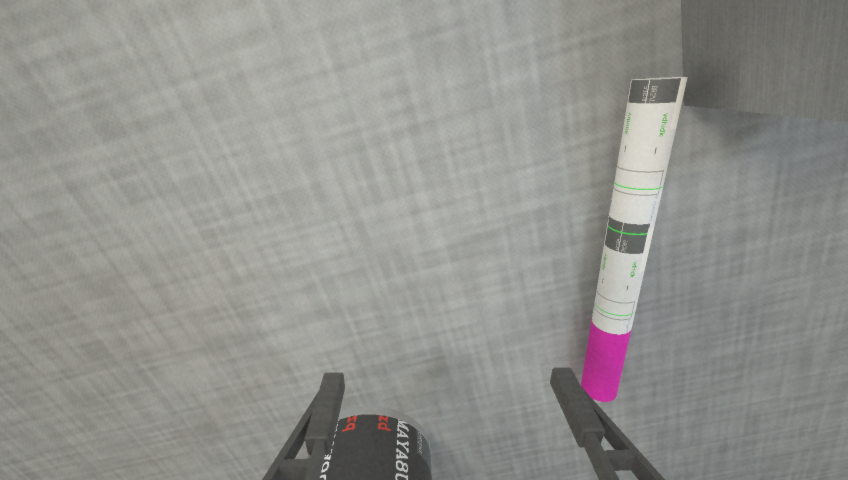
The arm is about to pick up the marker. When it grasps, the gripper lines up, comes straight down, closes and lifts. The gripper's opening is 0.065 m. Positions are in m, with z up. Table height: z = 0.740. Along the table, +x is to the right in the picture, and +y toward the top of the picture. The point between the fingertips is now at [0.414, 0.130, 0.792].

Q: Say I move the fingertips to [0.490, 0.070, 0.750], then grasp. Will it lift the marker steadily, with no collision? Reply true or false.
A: false

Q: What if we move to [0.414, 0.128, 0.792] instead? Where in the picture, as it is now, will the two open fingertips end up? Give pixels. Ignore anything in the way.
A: [343, 384] and [547, 380]

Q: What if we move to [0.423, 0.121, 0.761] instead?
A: [383, 337] and [542, 334]

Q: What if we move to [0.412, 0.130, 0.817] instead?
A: [318, 456] and [576, 449]
